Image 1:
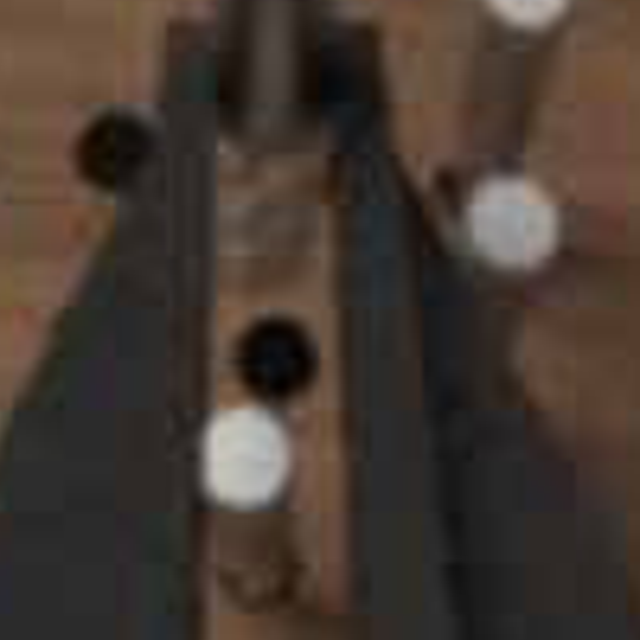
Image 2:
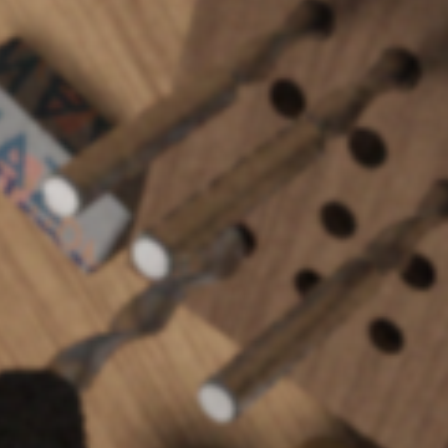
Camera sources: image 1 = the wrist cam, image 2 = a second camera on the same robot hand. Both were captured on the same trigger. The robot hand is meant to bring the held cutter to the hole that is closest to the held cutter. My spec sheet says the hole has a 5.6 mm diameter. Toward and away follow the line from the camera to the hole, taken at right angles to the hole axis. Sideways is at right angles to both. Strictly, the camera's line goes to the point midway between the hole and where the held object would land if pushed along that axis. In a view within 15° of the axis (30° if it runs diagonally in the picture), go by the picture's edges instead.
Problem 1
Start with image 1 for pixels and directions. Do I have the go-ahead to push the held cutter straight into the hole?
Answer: No. Move the held cutter 0.8 mm down in the image. Then guide it straight in.
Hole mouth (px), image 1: x=276, y=359
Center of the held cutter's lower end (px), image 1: x=270, y=265
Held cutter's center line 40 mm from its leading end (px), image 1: x=273, y=74
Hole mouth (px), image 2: x=367, y=148
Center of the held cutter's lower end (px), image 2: x=234, y=247
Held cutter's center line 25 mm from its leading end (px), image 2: x=93, y=355
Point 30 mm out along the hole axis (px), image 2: x=220, y=265
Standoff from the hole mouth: 26.1 mm
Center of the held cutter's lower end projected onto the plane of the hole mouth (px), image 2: x=361, y=146
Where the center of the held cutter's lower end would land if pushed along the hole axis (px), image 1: x=273, y=346
